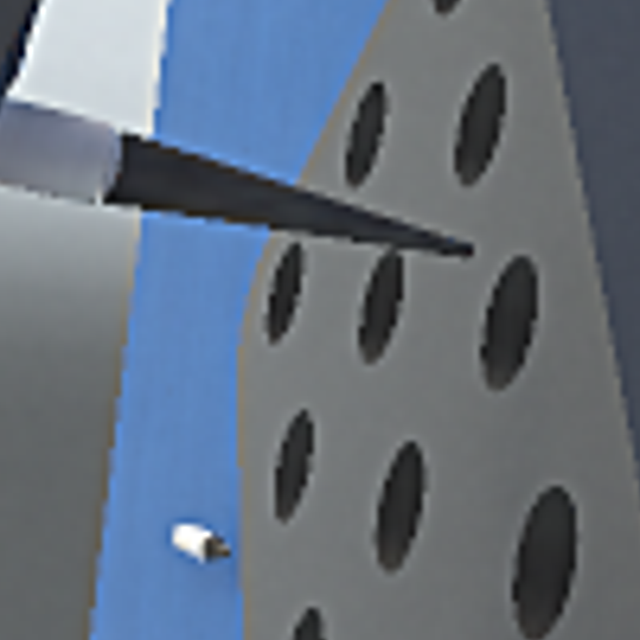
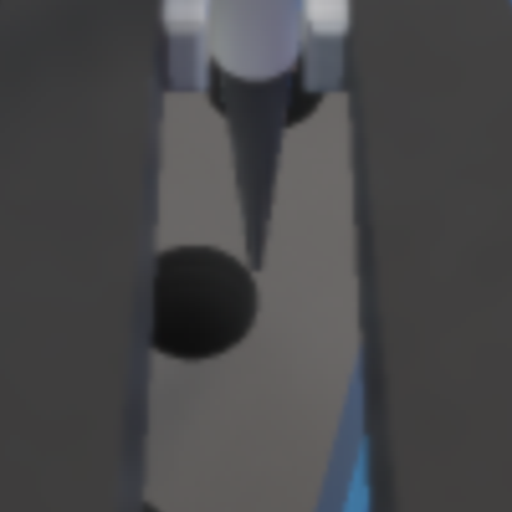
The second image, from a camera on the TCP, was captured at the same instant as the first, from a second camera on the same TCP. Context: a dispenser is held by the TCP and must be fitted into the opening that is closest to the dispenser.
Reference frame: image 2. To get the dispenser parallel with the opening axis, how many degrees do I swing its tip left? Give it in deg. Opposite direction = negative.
0
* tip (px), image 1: (470, 251)
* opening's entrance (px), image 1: (509, 323)
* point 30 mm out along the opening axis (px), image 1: (94, 234)
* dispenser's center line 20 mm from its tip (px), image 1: (192, 185)
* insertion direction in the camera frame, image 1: [0.90, 0.25, 0.36]
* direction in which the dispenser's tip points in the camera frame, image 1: [0.91, 0.26, 0.33]
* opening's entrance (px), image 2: (193, 301)
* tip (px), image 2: (256, 266)
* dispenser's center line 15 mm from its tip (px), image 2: (256, 148)
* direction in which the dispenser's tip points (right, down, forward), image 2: [0.00, 0.65, 0.76]
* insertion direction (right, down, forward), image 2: [0.00, 0.63, 0.78]
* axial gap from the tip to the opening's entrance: 4.7 mm
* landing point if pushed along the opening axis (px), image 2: (256, 299)
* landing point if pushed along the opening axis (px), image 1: (532, 265)
